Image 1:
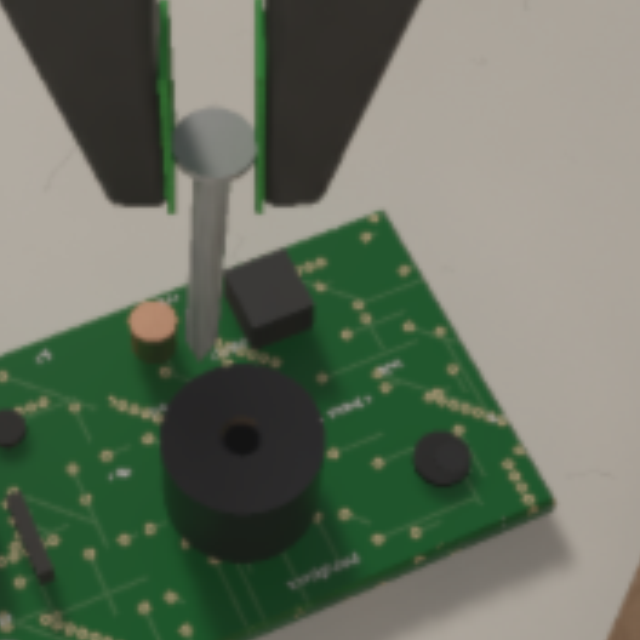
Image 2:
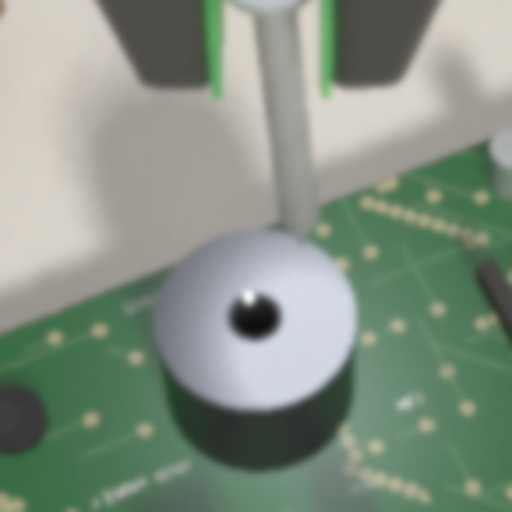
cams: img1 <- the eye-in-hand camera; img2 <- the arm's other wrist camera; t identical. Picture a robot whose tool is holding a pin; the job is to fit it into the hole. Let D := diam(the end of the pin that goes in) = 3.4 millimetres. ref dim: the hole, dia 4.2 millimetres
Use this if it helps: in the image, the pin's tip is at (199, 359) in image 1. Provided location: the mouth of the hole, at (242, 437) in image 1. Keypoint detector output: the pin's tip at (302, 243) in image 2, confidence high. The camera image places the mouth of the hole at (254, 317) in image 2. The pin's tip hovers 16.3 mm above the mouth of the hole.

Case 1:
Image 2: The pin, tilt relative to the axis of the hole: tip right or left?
Right

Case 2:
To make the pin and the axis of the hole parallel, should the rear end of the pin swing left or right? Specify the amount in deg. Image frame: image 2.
Right, 2°

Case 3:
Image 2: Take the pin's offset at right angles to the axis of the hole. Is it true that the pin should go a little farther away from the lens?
Yes

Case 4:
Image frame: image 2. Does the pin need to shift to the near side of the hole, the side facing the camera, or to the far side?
far
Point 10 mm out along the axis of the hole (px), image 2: (251, 265)
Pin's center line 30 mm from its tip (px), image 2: (278, 45)
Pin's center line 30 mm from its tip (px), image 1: (210, 204)
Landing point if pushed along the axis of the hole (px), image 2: (305, 328)

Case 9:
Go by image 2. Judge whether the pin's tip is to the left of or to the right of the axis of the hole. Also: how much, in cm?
Right, 0.47 cm
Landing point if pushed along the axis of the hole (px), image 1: (201, 426)
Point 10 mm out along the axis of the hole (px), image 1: (243, 396)
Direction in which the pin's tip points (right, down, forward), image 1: [-0.03, 0.51, 0.86]
